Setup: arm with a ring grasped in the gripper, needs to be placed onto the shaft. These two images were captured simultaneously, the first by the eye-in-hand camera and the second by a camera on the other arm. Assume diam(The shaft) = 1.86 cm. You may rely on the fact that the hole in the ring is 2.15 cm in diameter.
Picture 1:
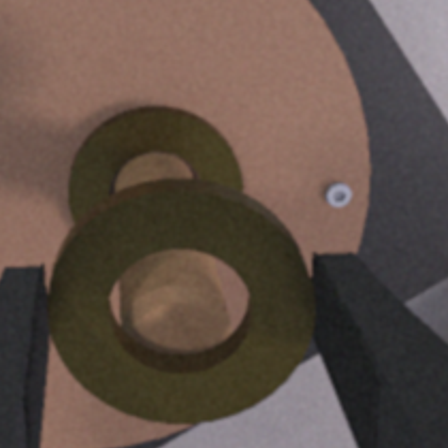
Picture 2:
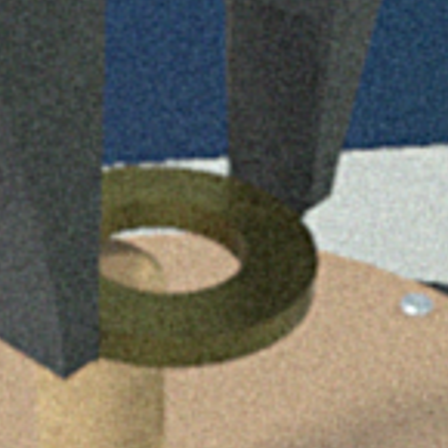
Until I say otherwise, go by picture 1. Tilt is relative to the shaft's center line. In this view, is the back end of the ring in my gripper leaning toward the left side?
Yes
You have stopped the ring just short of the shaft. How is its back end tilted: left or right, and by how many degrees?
Left, 3°
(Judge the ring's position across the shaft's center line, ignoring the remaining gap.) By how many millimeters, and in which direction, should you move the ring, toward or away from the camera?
11.7 mm away from the camera
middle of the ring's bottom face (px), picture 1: [178, 295]
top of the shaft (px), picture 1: [177, 341]
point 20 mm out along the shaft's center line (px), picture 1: [189, 428]
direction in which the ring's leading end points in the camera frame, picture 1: [0.05, -0.29, 0.96]
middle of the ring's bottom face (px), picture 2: [161, 274]
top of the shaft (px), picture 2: [97, 267]
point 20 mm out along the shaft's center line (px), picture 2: [94, 143]
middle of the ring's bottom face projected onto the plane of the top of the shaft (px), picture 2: [161, 303]
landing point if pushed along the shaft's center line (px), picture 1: [176, 278]
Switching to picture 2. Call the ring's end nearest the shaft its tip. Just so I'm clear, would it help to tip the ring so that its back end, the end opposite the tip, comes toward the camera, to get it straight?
Yes
